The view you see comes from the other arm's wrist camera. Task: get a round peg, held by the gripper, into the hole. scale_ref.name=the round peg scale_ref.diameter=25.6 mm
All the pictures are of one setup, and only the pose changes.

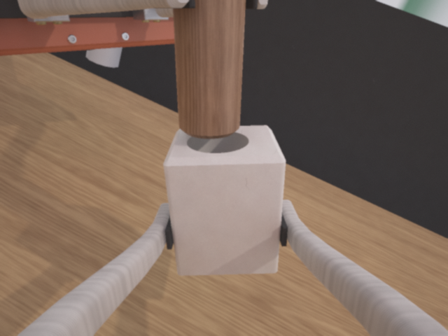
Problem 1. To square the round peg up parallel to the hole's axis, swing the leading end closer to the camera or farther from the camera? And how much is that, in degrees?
1° closer
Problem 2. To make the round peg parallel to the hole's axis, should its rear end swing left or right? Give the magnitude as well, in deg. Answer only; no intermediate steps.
3° left
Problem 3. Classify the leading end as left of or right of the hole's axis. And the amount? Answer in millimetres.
3.3 mm left
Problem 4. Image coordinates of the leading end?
[209, 129]
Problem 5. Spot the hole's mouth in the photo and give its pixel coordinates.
[217, 140]
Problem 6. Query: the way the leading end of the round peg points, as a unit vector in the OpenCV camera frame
[-0.02, 0.89, 0.45]

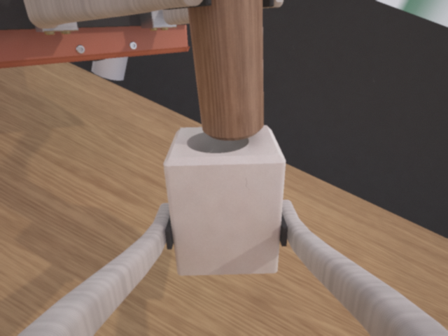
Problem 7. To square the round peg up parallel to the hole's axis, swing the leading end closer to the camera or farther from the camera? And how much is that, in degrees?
3° closer
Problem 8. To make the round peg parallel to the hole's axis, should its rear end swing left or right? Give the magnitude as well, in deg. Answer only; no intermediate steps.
3° right
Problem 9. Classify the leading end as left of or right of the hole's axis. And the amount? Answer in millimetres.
6.4 mm right
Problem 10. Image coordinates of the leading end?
[233, 130]
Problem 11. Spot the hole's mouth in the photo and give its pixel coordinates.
[217, 140]
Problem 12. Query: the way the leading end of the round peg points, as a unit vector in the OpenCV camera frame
[0.08, 0.87, 0.49]

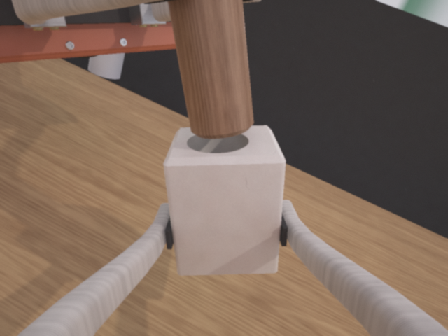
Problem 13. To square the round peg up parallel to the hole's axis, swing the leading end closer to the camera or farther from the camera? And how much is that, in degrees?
4° farther
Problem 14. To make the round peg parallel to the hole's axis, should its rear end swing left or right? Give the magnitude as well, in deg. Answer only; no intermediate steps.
6° right
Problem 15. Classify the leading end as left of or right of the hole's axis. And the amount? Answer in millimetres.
2.2 mm right
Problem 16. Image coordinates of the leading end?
[222, 130]
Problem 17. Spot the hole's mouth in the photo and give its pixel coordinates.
[217, 140]
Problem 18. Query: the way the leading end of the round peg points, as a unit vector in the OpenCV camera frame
[0.13, 0.92, 0.38]

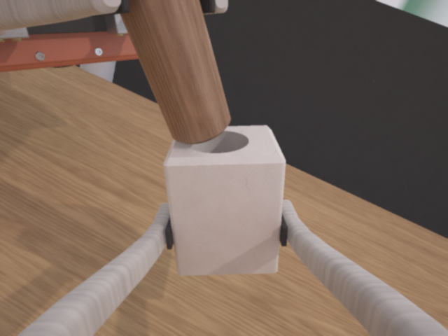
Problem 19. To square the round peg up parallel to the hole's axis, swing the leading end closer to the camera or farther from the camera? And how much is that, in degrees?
11° closer
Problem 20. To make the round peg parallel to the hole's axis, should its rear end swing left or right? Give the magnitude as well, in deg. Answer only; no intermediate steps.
13° right
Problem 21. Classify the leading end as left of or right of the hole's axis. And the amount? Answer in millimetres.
6.4 mm left
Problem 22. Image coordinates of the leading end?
[202, 129]
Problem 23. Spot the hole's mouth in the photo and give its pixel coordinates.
[217, 140]
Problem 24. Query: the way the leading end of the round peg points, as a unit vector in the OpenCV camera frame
[0.24, 0.76, 0.60]

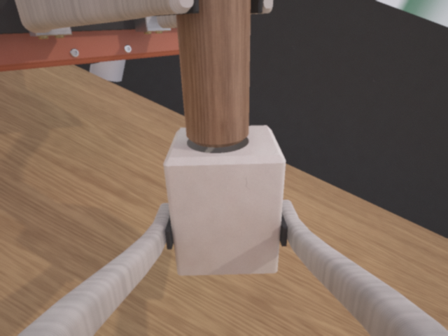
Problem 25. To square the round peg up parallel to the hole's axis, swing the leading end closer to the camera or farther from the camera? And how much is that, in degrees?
0°
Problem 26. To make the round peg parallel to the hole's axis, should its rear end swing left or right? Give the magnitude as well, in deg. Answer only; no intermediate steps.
0°
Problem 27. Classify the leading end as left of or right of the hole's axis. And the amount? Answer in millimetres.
0.0 mm
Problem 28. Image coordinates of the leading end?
[217, 137]
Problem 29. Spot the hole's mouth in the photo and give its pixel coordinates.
[217, 140]
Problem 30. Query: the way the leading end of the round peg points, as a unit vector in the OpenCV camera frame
[0.02, 0.90, 0.44]

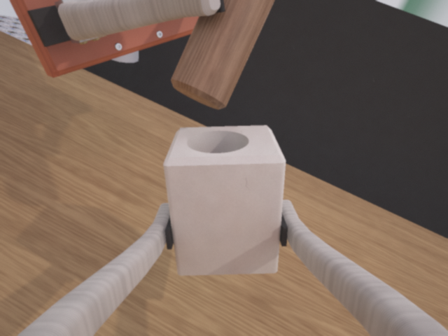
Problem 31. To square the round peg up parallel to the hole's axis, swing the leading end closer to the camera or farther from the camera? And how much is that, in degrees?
21° farther
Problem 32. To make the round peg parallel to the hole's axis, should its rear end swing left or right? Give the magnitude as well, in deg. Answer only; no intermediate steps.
28° left
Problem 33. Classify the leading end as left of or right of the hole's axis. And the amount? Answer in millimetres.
8.0 mm left
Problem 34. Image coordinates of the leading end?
[196, 98]
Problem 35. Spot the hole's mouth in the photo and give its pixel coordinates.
[217, 140]
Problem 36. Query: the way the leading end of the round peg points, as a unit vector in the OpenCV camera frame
[-0.42, 0.90, 0.07]

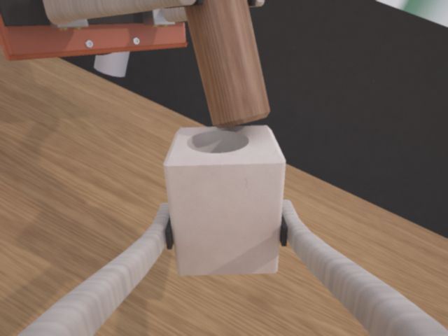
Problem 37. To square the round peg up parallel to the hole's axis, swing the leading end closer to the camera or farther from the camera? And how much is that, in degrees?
16° farther
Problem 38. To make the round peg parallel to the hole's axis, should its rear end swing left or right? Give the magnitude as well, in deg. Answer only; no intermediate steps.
12° right
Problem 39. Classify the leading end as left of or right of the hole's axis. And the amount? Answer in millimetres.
10.5 mm right
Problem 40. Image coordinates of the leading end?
[242, 122]
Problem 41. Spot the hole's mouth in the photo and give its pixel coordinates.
[217, 140]
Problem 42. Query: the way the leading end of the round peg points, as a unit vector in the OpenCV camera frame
[0.23, 0.96, 0.17]

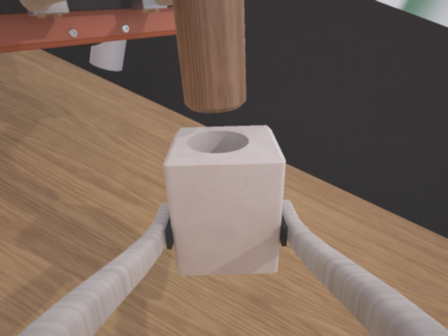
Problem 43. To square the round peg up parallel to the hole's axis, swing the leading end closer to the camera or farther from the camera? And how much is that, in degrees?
2° closer
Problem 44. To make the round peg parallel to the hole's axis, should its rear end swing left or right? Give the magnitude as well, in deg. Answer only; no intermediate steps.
2° right
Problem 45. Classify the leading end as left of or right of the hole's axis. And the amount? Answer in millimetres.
0.3 mm left
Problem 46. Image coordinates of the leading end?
[215, 105]
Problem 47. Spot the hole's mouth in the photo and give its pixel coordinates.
[217, 140]
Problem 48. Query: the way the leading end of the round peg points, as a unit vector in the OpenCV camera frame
[0.06, 0.88, 0.47]
